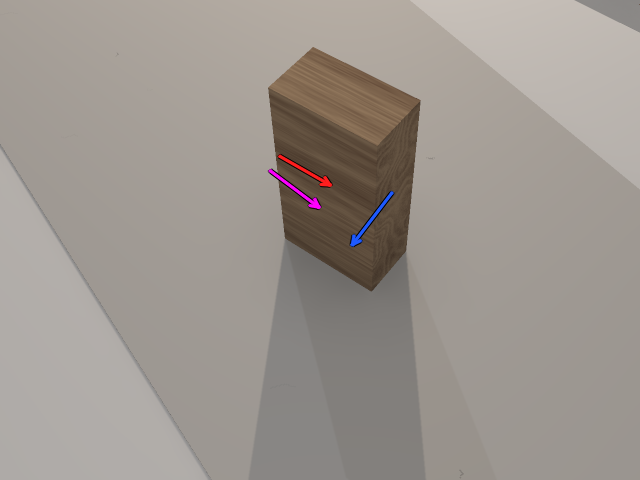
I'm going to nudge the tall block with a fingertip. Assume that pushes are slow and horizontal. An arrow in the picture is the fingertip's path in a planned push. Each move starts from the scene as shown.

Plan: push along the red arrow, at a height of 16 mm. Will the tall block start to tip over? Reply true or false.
false

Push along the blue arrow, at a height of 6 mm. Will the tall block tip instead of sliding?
No
